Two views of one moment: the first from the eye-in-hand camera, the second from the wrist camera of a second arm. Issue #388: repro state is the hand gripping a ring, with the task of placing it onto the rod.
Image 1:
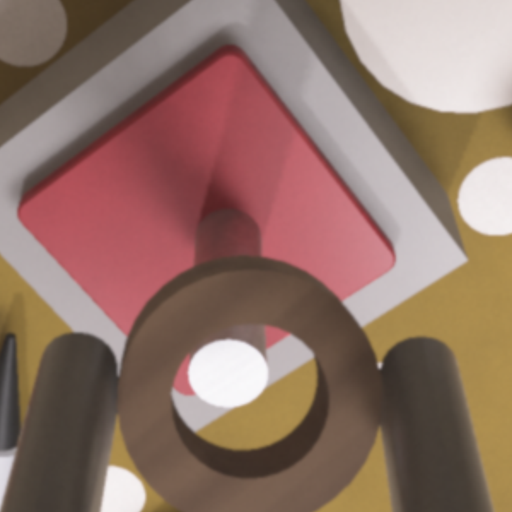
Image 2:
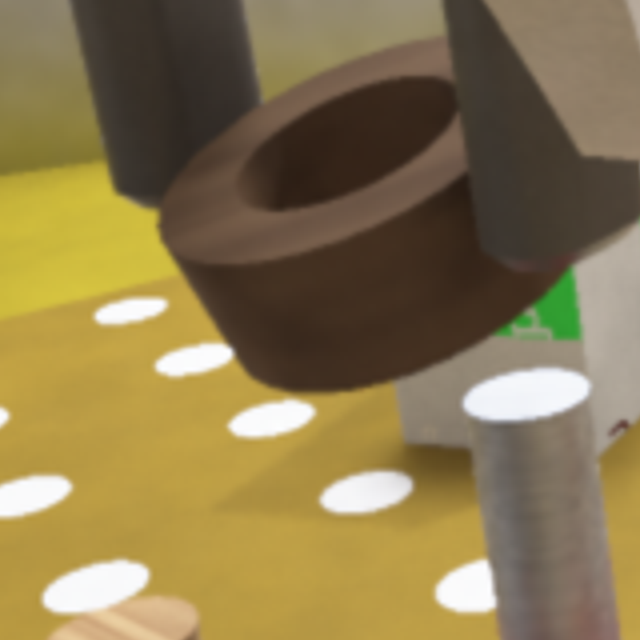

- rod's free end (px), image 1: (228, 373)
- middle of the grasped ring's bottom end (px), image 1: (243, 378)
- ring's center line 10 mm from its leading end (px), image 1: (248, 394)
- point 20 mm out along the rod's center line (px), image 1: (228, 447)
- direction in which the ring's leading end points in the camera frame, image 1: [-0.04, -0.23, 0.97]
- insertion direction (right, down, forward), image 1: [0.01, -0.55, 0.83]
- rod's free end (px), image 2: (526, 394)
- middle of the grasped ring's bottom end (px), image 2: (417, 267)
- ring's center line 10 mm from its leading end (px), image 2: (371, 181)
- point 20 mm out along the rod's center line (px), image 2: (500, 205)
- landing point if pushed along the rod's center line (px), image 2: (442, 428)
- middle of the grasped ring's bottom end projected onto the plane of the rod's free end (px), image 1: (242, 320)
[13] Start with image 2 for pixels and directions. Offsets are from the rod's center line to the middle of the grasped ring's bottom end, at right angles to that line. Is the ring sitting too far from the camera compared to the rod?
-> No
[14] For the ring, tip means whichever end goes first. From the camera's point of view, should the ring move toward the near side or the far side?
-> Toward the far side.
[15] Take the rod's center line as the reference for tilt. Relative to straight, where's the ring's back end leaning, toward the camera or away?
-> It's leaning toward the camera.
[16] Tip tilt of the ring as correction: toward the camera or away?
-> As correction, the tip should be tilted 12° toward the camera.
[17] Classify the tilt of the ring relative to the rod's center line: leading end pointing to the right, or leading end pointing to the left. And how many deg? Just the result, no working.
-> right, 16 degrees
